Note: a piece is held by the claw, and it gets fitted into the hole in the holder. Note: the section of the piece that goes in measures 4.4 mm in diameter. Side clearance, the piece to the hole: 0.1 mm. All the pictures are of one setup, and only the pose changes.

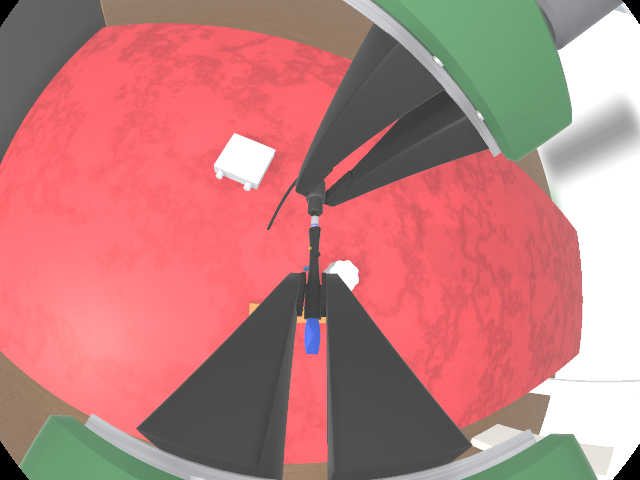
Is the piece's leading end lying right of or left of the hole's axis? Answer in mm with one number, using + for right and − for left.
0.0

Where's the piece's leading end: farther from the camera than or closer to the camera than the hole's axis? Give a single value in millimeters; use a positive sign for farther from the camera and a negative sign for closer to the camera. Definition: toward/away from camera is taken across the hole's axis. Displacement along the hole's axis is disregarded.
0.0

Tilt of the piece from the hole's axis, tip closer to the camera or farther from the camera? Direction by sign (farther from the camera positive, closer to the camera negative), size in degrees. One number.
0

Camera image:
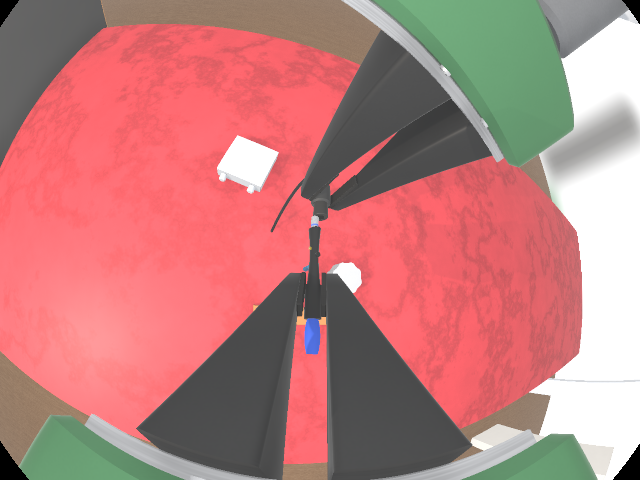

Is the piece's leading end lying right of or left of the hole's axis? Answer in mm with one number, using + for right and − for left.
-3.3

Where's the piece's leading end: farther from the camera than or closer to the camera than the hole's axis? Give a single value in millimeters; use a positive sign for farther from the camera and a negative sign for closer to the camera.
-2.5

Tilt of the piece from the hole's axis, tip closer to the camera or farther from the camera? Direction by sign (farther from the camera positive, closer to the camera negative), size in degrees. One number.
0

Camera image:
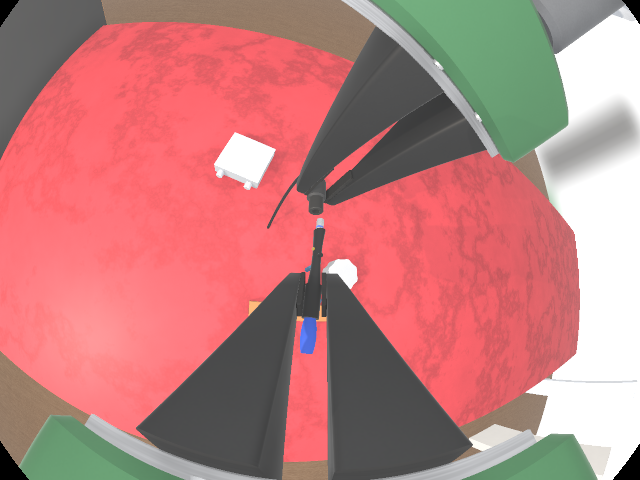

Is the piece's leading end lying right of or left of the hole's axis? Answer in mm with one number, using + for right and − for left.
+2.9

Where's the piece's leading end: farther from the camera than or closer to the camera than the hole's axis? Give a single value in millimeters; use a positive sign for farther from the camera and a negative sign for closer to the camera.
+0.9

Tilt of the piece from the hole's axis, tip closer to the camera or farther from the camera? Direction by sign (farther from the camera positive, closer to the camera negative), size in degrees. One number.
+4

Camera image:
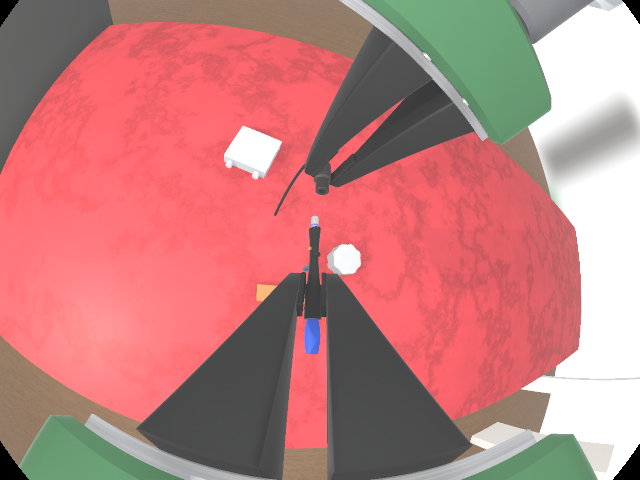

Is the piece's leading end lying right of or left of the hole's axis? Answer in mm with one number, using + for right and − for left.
-4.2

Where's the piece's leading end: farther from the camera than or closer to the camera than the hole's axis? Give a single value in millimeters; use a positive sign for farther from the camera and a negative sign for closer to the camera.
-5.4

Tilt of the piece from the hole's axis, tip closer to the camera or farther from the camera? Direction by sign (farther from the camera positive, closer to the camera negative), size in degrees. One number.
0

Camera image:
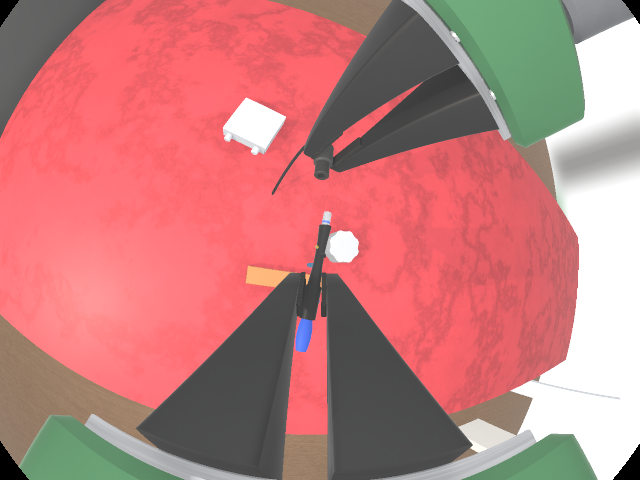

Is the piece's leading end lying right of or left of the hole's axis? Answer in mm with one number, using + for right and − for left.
+5.8

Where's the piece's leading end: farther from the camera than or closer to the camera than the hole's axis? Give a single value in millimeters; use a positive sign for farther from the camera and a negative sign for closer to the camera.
+1.7

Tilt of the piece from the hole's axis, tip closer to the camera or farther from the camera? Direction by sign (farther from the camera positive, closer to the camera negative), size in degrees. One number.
-7

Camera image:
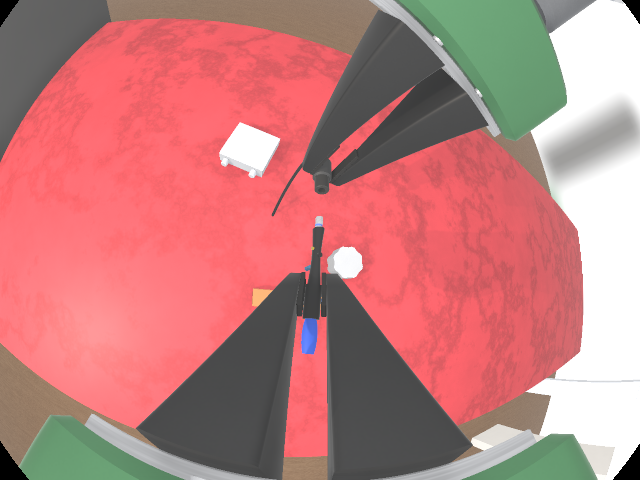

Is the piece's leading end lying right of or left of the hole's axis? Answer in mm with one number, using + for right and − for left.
-1.0

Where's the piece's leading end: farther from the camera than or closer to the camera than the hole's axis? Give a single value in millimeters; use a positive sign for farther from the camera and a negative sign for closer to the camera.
+5.2

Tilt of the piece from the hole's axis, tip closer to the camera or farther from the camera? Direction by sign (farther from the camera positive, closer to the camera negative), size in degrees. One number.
0

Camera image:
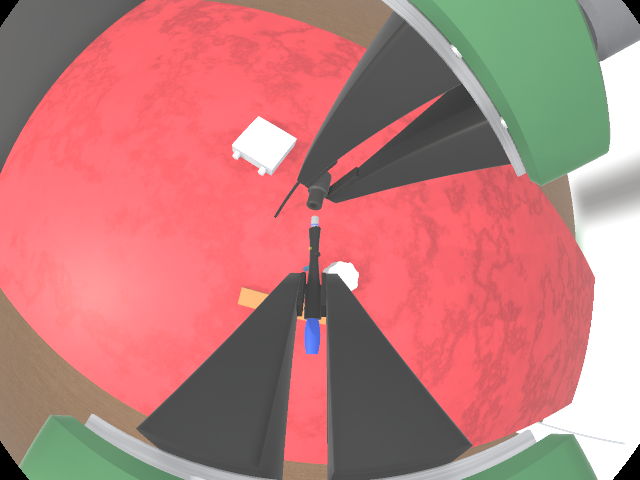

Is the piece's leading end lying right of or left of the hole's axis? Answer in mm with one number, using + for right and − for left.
+2.4

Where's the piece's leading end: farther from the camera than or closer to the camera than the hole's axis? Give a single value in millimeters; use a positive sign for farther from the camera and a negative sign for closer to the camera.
+8.2

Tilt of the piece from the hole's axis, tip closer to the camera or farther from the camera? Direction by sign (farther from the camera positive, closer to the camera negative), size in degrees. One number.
+2

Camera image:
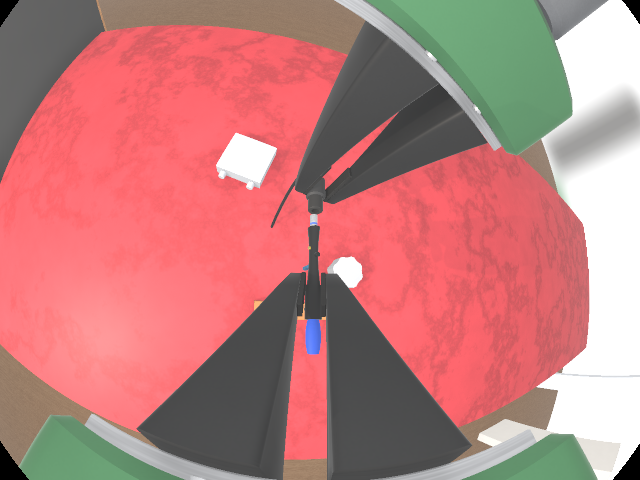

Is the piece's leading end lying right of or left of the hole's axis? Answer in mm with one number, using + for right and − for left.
-0.7

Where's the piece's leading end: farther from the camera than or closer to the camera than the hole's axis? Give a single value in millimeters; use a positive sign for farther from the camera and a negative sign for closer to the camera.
-2.3

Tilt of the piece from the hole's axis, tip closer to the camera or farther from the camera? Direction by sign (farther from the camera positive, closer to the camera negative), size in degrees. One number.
-2
